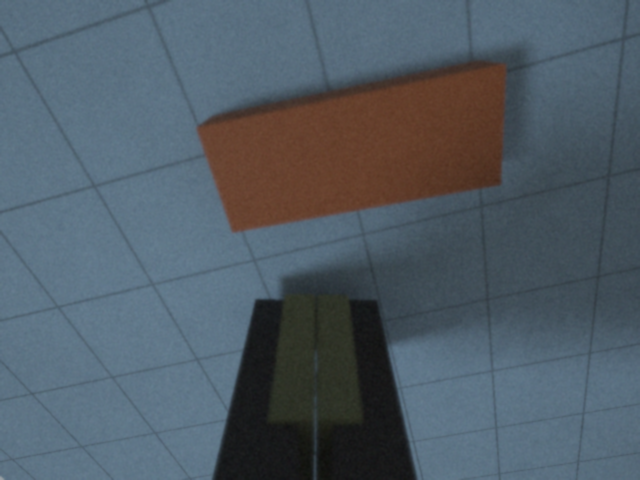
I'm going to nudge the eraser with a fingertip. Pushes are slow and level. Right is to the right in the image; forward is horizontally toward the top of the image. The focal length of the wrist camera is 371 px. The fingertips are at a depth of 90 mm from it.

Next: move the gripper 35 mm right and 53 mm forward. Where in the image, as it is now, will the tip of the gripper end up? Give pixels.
[513, 106]

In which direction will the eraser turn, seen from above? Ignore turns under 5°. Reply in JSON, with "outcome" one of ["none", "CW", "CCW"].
{"outcome": "CCW"}

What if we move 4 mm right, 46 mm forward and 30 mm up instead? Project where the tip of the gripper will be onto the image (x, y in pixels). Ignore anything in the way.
[351, 206]

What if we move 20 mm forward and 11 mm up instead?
[315, 294]

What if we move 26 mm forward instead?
[315, 239]
